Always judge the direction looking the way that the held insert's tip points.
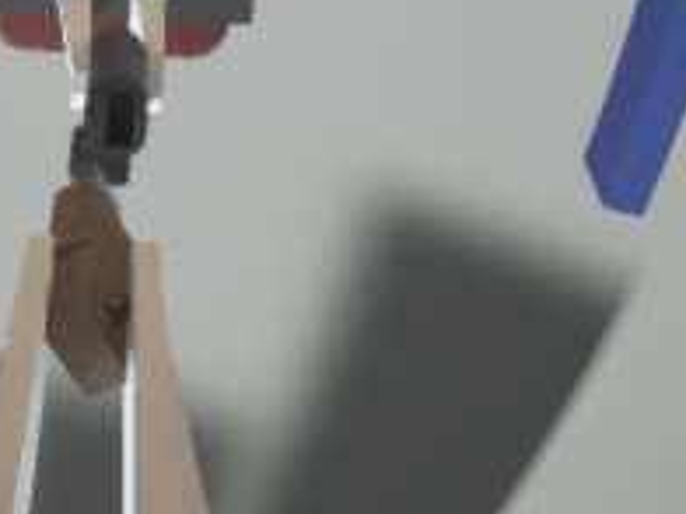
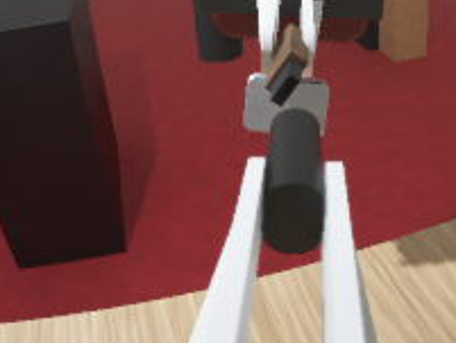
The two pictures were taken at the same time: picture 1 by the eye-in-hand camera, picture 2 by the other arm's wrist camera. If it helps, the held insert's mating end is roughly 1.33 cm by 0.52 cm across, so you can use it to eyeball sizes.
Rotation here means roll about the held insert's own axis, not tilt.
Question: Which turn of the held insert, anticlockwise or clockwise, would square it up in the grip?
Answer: clockwise
